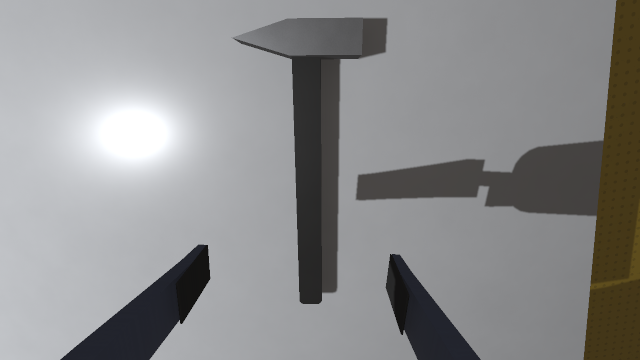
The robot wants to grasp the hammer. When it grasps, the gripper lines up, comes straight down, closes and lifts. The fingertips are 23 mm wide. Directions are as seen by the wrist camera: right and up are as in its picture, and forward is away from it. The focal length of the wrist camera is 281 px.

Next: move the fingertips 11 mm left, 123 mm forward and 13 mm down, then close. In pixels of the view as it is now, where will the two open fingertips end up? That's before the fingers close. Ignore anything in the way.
(246, 239) and (348, 244)

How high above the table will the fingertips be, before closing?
4 mm

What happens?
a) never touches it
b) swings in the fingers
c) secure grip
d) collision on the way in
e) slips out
b

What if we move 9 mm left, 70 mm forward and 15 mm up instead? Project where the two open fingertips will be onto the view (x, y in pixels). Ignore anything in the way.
(231, 220) and (356, 226)

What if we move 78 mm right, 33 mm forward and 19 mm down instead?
(337, 275) and (486, 282)

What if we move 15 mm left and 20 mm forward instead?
(198, 253) and (357, 261)

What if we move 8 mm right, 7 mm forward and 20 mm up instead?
(226, 227) and (397, 235)

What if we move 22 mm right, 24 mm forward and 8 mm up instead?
(255, 240) and (411, 247)

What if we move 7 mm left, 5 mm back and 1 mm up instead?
(193, 263) and (377, 273)

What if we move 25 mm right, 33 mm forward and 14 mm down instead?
(262, 268) and (411, 275)

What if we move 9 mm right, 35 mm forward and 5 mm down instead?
(241, 254) and (388, 261)
